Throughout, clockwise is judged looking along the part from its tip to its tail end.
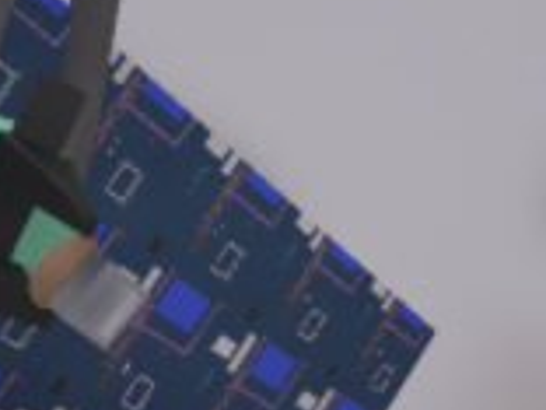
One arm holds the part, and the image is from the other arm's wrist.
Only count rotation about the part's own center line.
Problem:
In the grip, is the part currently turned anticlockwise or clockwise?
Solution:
Clockwise
